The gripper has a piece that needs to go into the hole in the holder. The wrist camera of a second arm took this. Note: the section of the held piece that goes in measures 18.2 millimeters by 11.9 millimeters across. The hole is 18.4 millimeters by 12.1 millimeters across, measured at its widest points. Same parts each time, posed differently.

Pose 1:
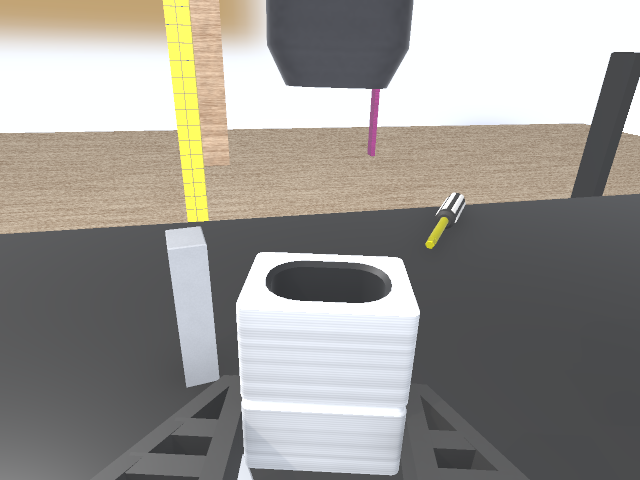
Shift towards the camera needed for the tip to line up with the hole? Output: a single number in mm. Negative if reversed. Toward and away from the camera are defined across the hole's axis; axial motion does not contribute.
0.0
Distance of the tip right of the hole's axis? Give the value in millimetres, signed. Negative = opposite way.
0.0
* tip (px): (336, 86)
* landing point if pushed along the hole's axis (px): (328, 279)
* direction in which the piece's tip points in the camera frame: [-0.03, 0.92, 0.38]
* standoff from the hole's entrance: 29.2 mm

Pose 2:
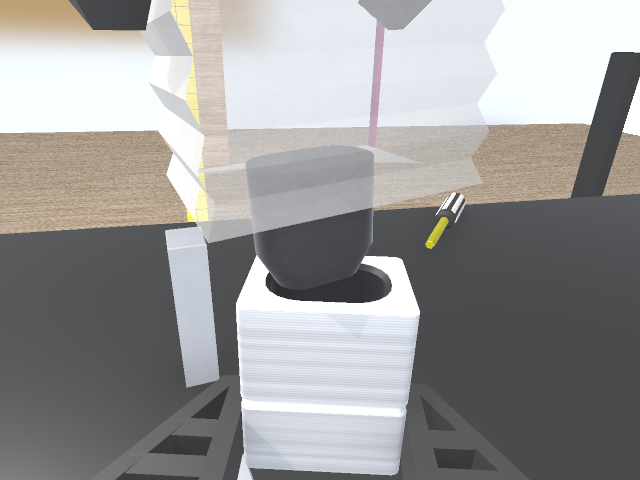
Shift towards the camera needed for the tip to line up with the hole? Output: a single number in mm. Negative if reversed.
0.1
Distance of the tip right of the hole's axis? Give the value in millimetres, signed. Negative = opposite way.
-2.0
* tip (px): (316, 270)
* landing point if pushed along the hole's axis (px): (315, 279)
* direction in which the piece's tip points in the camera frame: [0.04, 0.91, 0.42]
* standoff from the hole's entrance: 1.5 mm

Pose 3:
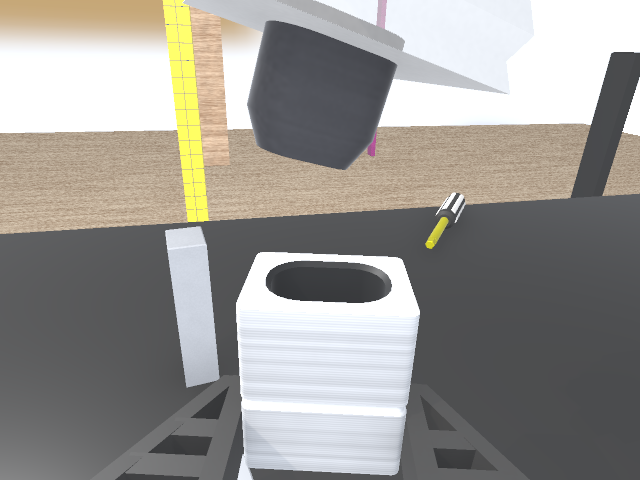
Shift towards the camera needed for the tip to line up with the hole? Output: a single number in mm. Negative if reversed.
0.3
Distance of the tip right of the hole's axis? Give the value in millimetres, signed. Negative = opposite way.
-4.4
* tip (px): (302, 156)
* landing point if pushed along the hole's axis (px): (301, 278)
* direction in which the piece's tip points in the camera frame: [-0.28, 0.91, 0.30]
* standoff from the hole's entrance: 19.6 mm

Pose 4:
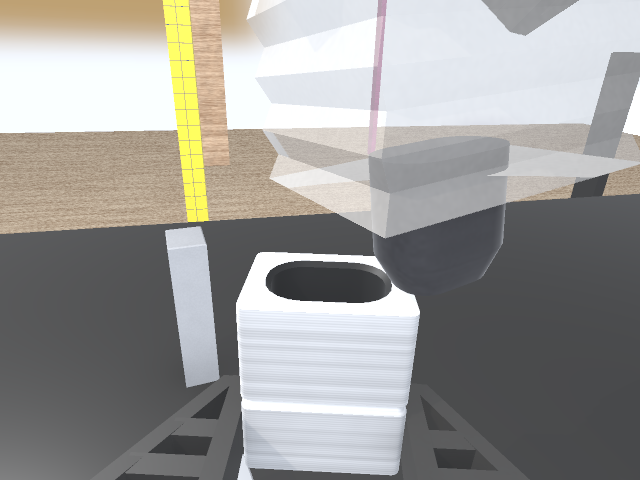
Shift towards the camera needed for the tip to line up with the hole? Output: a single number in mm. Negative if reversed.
-3.3
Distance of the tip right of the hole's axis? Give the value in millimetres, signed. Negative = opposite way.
16.2
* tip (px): (437, 275)
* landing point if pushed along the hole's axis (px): (433, 301)
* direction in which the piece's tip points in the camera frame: [0.10, 0.92, 0.37]
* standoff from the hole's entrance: 4.4 mm

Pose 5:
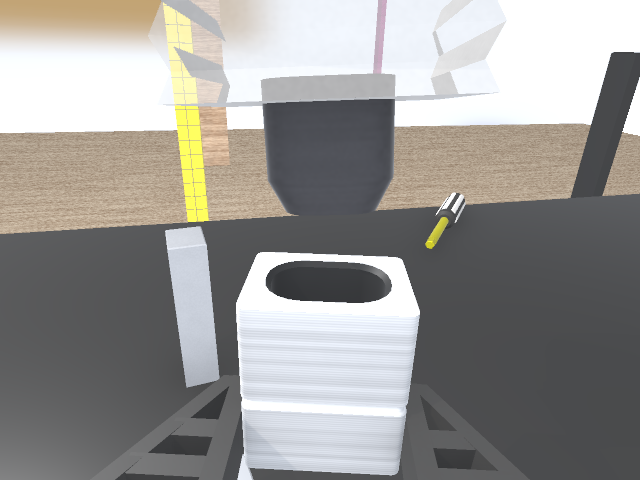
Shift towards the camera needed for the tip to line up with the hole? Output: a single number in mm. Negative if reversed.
0.0
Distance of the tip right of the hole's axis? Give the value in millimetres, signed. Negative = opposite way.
0.0
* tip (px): (331, 208)
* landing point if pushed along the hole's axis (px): (328, 279)
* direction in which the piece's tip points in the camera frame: [0.03, 0.96, 0.29]
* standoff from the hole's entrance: 12.0 mm
